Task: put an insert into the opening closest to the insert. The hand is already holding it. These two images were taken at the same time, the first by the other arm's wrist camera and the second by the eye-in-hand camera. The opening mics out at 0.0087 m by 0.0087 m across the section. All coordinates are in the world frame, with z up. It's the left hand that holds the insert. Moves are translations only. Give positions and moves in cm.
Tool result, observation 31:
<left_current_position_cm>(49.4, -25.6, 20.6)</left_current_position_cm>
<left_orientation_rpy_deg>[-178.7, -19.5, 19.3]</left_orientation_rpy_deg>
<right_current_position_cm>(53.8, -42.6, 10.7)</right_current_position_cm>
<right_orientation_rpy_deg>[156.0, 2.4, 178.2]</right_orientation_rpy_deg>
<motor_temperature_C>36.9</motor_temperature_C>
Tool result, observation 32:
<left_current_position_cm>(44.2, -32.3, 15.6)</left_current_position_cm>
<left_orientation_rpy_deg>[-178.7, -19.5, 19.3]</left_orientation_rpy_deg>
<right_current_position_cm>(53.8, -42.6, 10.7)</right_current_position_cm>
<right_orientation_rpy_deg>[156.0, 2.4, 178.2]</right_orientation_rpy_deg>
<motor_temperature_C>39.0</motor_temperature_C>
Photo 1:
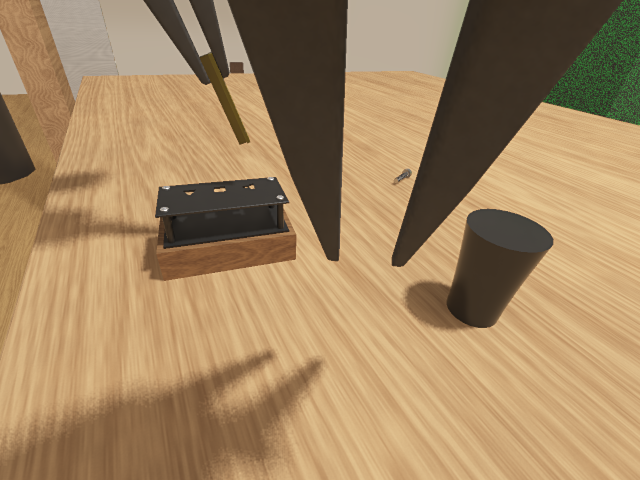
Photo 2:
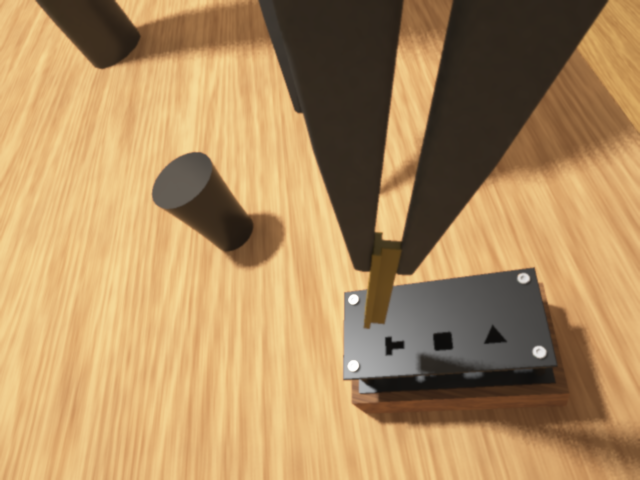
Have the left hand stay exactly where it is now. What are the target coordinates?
(44.2, -32.3, 15.6)
